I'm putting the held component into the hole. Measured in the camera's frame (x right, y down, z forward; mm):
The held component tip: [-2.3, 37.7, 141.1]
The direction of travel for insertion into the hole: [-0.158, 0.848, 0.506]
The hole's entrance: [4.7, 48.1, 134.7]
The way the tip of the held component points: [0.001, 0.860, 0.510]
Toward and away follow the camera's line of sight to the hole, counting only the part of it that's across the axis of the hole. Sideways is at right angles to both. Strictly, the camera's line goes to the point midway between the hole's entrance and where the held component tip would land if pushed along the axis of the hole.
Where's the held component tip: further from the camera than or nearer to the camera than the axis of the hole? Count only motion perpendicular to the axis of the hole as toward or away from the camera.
further
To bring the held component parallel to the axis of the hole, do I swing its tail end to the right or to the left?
right
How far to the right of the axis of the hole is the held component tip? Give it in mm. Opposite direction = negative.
-10
